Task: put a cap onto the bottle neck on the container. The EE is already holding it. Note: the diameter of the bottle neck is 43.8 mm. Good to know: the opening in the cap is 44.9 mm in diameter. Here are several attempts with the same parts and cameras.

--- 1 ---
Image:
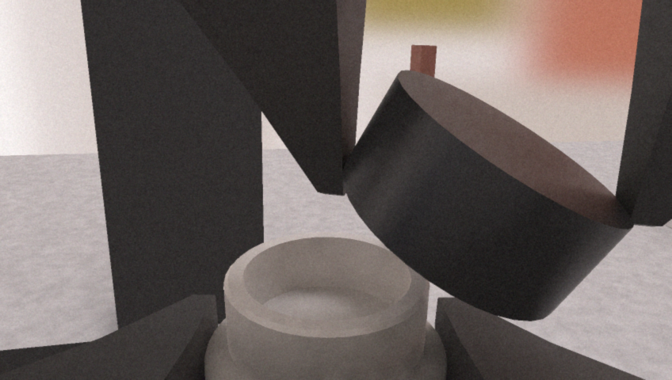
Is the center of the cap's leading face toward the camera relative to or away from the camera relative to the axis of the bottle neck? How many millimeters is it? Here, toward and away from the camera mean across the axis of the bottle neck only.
1.8 mm toward
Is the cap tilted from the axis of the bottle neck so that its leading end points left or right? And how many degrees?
28 deg left
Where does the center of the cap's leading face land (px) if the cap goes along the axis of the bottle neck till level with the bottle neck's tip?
(441, 284)

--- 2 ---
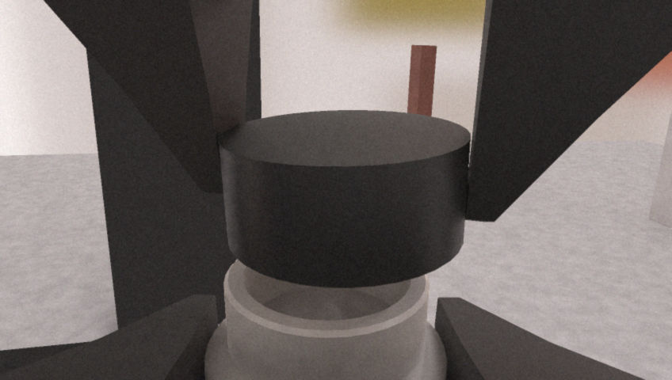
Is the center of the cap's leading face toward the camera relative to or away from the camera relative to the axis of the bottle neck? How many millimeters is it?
0.0 mm
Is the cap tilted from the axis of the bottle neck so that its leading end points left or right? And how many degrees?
2 deg right
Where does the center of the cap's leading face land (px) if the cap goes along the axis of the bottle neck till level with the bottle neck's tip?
(344, 272)

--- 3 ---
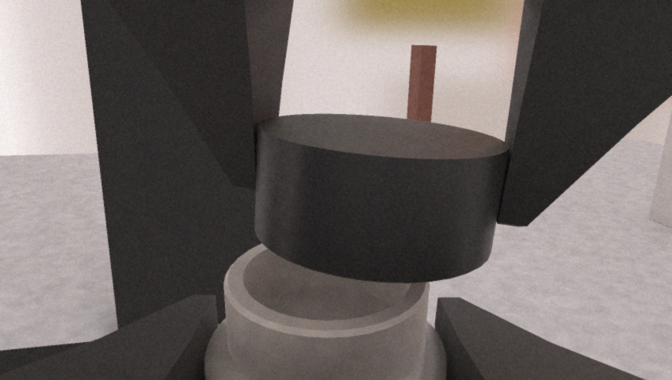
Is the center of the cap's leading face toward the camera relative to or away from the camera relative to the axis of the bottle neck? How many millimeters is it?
0.1 mm toward
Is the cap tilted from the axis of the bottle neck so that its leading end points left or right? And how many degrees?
3 deg left
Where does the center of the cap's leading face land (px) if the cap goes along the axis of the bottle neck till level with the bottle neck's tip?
(369, 273)

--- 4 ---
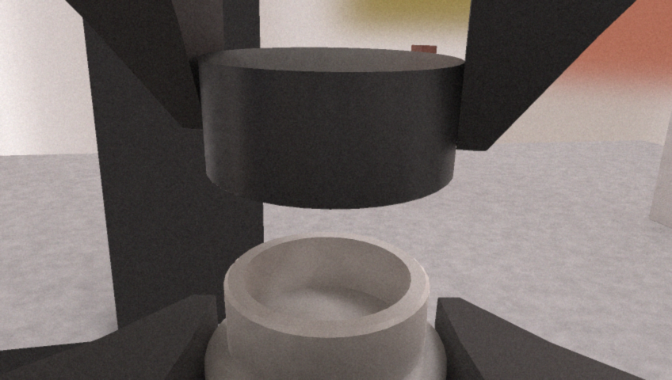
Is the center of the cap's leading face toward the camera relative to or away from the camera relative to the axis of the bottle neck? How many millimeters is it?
0.1 mm toward
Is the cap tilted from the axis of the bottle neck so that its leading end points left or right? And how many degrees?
0 deg
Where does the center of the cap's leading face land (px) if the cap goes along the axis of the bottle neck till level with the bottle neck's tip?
(328, 272)

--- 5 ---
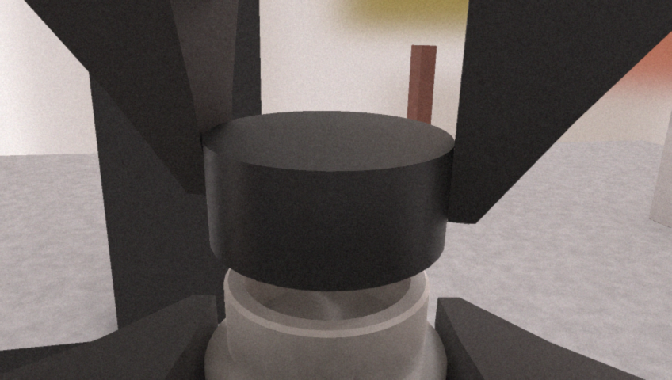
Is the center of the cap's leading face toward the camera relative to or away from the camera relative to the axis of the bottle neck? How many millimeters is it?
0.0 mm
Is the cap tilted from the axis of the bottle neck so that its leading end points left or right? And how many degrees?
0 deg
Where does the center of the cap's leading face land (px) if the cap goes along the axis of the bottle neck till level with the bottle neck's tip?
(327, 272)
